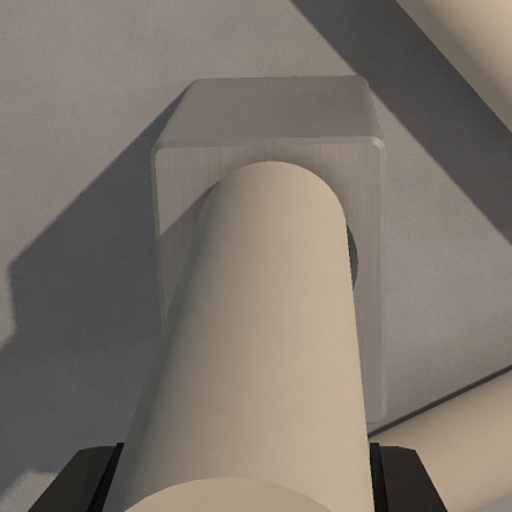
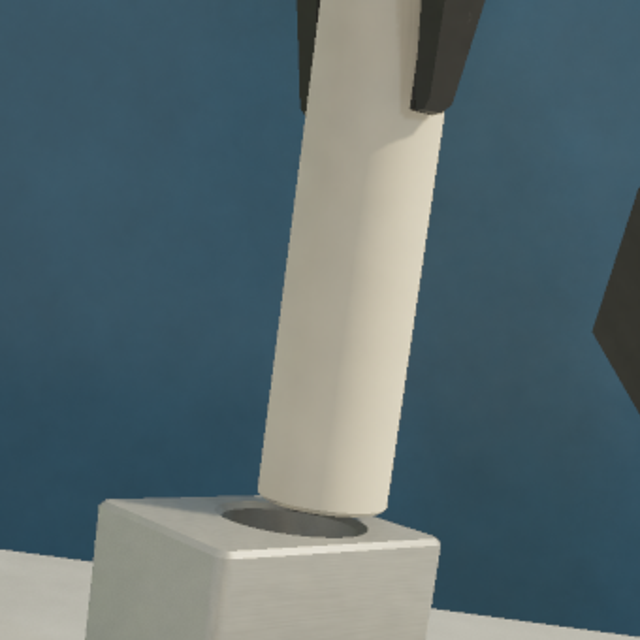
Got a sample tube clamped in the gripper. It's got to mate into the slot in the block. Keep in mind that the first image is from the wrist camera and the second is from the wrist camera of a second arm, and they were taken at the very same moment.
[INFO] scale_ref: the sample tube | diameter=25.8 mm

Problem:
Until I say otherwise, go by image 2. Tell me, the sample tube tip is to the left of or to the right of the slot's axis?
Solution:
right
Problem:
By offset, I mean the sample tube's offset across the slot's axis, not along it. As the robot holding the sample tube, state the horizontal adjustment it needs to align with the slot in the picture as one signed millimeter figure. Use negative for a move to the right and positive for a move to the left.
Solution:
+5.5 mm
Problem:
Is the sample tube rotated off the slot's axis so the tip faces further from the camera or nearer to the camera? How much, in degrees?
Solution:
0°
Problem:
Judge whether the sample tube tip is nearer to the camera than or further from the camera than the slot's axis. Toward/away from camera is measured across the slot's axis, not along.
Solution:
further
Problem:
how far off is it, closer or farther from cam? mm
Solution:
farther, 4.8 mm
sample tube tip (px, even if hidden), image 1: (272, 231)
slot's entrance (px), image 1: (273, 264)
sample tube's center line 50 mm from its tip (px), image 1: (259, 354)
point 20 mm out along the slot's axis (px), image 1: (268, 307)
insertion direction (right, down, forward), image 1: [0.00, -0.29, 0.96]
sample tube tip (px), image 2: (320, 503)
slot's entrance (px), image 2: (291, 518)
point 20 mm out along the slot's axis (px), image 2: (304, 418)
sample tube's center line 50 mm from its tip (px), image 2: (355, 252)
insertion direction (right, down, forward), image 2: [-0.11, 0.98, 0.15]
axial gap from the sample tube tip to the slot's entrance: 3.0 mm
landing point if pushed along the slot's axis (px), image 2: (318, 517)
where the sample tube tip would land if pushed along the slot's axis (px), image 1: (273, 225)
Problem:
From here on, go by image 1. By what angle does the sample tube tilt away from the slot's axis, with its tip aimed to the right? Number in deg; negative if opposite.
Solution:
0
